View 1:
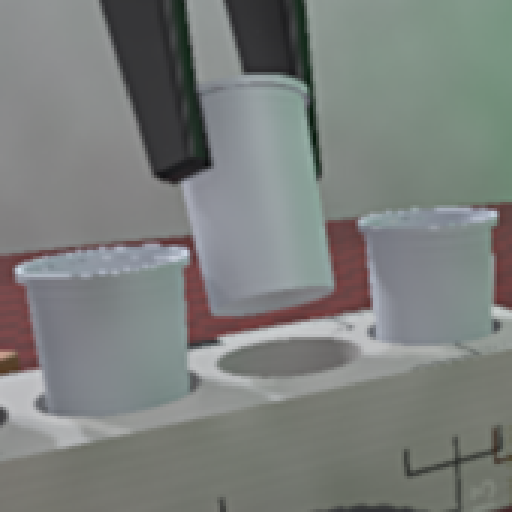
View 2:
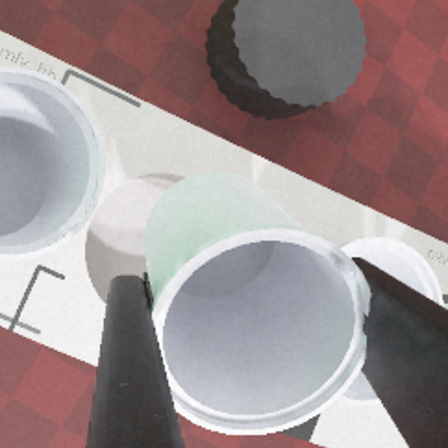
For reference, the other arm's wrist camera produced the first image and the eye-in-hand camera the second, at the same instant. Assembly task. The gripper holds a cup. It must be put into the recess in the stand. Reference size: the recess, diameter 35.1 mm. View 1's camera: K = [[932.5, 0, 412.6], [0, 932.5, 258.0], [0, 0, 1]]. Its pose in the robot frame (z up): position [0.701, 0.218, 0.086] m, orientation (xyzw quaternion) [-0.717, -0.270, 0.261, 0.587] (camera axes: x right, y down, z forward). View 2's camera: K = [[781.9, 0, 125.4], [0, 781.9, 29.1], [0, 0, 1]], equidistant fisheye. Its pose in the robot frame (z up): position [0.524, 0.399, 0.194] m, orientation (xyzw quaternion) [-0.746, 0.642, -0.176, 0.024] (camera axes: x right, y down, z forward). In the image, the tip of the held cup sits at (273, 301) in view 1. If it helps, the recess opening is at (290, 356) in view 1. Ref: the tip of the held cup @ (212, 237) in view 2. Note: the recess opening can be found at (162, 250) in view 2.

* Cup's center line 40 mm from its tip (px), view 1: (241, 137)
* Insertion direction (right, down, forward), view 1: [0.06, 0.98, 0.17]
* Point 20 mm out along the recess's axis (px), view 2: (190, 251)
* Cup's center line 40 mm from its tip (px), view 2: (253, 316)
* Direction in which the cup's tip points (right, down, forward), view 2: [-0.06, -0.06, 1.00]
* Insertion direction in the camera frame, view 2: [-0.23, 0.26, 0.94]
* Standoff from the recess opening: 15.0 mm
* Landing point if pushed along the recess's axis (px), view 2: (190, 237)
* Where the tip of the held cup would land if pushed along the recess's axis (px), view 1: (279, 364)

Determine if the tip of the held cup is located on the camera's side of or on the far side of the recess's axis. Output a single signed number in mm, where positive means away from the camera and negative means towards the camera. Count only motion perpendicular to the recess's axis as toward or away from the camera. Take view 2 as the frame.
6.4

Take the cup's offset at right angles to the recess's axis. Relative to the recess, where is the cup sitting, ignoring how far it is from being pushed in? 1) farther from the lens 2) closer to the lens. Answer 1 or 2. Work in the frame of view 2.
1

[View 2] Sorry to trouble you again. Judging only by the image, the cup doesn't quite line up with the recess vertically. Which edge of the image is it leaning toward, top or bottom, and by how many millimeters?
Top, 2.9 mm

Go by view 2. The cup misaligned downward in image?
No

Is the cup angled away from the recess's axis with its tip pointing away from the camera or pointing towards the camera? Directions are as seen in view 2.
Away

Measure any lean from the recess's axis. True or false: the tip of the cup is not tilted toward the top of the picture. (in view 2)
False

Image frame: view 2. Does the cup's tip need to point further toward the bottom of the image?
Yes

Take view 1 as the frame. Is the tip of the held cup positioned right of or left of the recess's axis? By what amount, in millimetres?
Left, 2.7 mm

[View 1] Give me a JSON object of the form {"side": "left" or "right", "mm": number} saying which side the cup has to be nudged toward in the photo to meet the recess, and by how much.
{"side": "right", "mm": 2.7}
